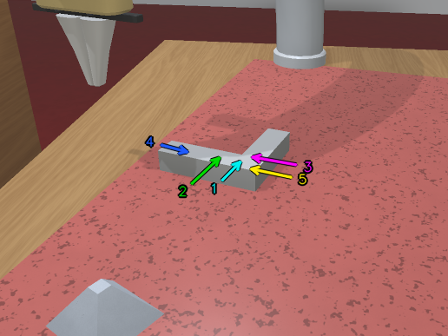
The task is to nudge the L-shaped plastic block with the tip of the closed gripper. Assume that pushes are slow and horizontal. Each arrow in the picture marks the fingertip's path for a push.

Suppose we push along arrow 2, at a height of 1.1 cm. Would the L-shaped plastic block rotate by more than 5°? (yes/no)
yes
